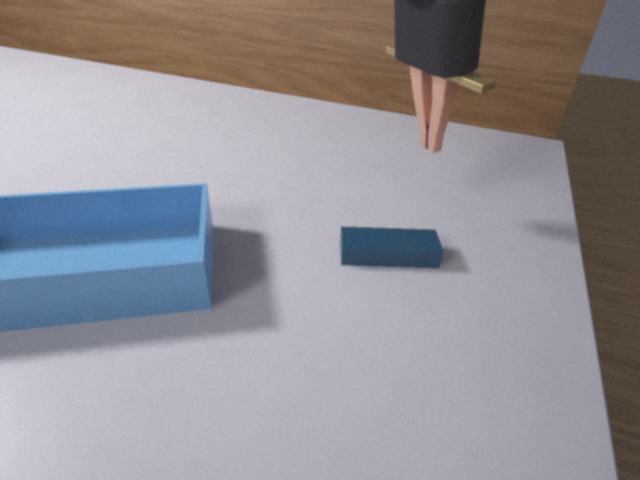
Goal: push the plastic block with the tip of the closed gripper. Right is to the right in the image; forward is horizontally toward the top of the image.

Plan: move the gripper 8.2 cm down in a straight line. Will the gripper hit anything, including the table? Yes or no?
Yes
